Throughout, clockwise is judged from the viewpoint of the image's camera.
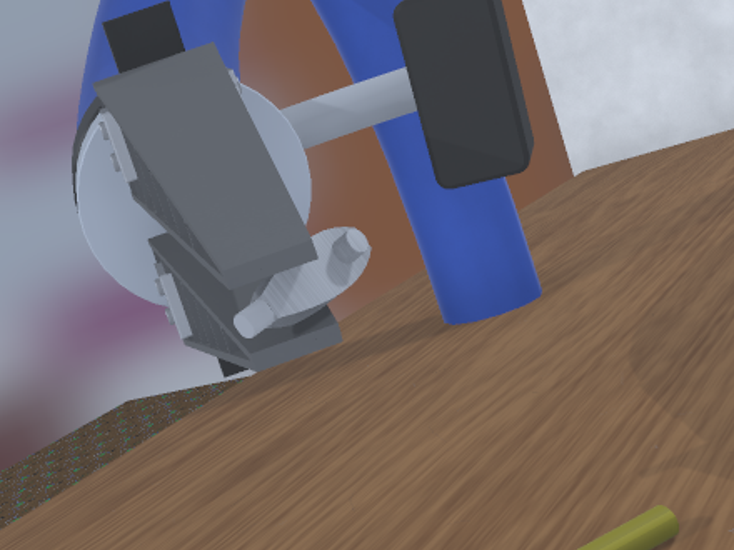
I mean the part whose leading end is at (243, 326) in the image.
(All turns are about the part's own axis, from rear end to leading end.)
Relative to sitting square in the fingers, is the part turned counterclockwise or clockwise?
counterclockwise
